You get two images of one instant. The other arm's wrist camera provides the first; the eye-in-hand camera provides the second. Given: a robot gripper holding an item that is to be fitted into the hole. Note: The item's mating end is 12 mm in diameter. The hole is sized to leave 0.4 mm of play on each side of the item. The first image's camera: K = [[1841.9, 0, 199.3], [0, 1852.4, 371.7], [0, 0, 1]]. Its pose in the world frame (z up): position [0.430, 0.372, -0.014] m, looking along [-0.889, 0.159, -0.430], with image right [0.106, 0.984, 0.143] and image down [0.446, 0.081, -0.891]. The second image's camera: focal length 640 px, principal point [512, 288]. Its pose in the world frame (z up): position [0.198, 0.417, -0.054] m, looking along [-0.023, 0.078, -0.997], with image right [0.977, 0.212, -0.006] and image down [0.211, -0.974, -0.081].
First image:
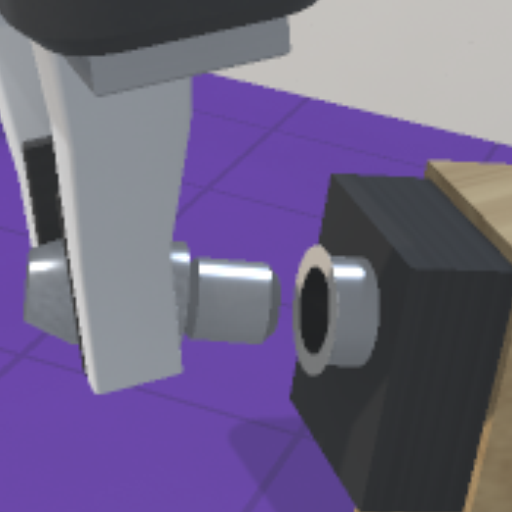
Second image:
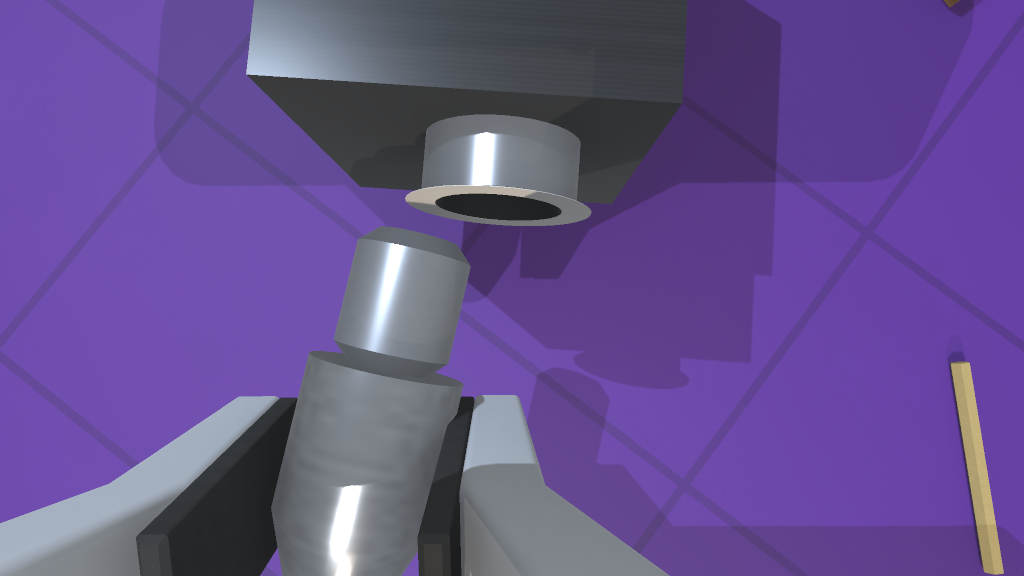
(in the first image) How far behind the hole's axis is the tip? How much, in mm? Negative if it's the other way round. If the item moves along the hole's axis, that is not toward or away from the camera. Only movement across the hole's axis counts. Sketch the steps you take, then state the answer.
The first image: tip at [274, 304], hole at [314, 310]
The second image: tip at [418, 237], hole at [498, 208]
Let g be the gap along the axis, d the offset away from the first image's camera, and s the offset downward in the first image
s ≈ -0.7 mm
In the first image it looks 5.8 mm out along the axis: 0.94 g + 0.34 d = 5.8
In the second image it looks -8.1 mm across the axis (right is positive): -0.89 d + 0.45 s = -8.1
Solving: g = 3.0 mm, d = 8.7 mm
=> 8.7
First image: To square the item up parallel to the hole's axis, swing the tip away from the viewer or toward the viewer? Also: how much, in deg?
Away, 8°
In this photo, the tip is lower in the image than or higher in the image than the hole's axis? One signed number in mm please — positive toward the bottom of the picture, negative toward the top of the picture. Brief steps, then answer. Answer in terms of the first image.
Tip at [274, 304], hole at [314, 310]
Gap along the axis ≈ 3.0 mm
Pushed straight in, it lands at [294, 305]
Its miss has a component of 4.6 px toward the top of the picture
Scale that way ≈ 6.93 px/mm
Offset = 4.6 / 6.93 = 0.7 mm
=> -0.7
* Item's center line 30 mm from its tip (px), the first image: [71, 288]
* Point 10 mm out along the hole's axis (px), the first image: [247, 308]
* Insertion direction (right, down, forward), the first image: [0.96, 0.02, 0.28]
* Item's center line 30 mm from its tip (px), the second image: [351, 522]
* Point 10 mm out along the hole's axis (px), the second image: [491, 307]
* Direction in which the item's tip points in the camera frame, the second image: [0.22, -0.97, 0.06]
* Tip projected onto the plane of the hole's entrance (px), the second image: [421, 208]
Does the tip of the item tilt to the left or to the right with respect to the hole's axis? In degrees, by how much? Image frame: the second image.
Right, 8°
